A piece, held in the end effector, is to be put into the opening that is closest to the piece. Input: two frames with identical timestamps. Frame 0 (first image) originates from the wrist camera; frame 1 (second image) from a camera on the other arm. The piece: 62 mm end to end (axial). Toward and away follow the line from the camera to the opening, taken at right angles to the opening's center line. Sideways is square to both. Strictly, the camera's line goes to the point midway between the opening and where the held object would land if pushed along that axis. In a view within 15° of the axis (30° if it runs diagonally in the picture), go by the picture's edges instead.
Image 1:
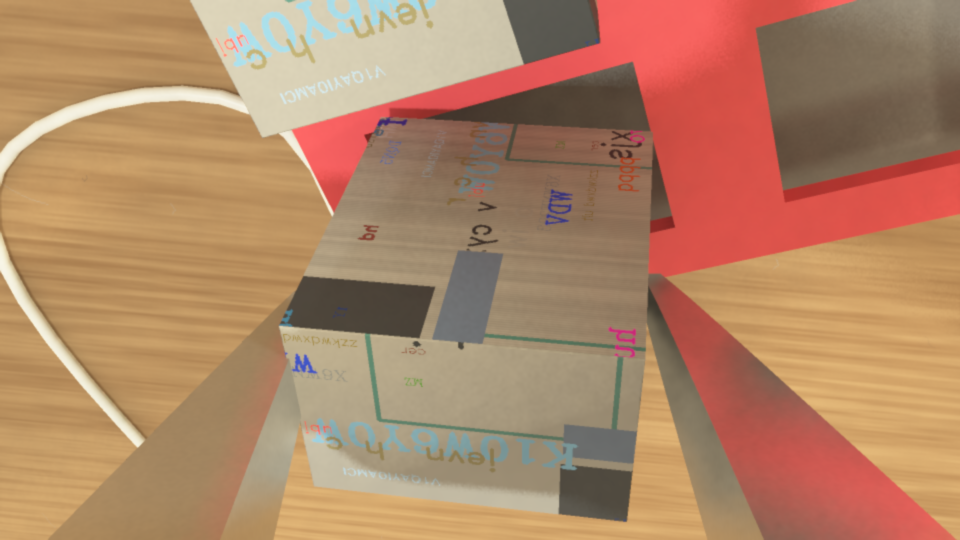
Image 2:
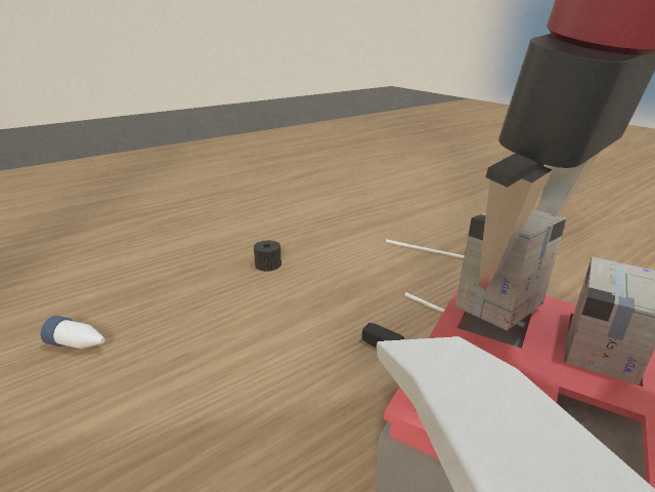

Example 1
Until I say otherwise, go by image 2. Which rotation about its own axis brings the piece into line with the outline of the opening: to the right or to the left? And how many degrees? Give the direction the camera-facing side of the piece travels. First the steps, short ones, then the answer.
Across its leading end, its midline runs from [475, 294] to [526, 316]
Matched to the opening, that would run from [472, 297] to [528, 313]
So it's rolled about 17° to the left
Answer: 17 degrees right
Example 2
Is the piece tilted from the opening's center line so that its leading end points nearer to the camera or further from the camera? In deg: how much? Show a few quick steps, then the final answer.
If it were straight, the piece would be seen about 58° from end-on
It's seen about 64° from end-on
Its tail end leans 64 - 58 = 6° further from the camera, so its leading end points nearer to the camera
Answer: 6 degrees nearer
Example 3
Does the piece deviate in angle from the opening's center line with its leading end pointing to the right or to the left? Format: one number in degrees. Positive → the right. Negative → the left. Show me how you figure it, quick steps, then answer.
Leading end at [499, 305]
30 mm back along its center line: [509, 264]
If it were straight, that would be at [508, 266]
The difference has a component of 0.4 px to the right
At about 1.67 px/mm, that's 0.4 / 1.67 = 0.2 mm
Its tail end leans asin(0.2 / 30) = 0° that way
Answer: 0
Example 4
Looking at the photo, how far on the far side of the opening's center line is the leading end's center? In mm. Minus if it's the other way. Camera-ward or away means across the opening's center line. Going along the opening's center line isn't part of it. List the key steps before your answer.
Image 2: leading end at [499, 305], opening at [497, 314]
Image 1: leading end at [514, 202], opening at [522, 182]
Let g be the gap along the axis, d the offset away from image 2's camera, and s the offset to the right in image 2
s ≈ 0.0 mm
In image 2 it looks 6.7 mm out along the axis: 0.84 g + 0.55 d = 6.7
In image 1 it looks -1.4 mm across the axis (right is positive): -0.91 d - 0.42 s = -1.4
Solving: g = 7.0 mm, d = 1.5 mm
Answer: 1.5
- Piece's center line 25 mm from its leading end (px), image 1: [497, 278]
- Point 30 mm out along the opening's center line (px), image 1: [517, 267]
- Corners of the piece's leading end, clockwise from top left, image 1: [381, 116], [653, 131], [638, 281], [396, 262]
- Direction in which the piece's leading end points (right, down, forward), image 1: [0.16, -0.62, 0.77]
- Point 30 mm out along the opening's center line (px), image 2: [505, 277]
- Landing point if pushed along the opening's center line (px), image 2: [497, 313]
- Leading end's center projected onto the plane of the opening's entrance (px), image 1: [516, 184]
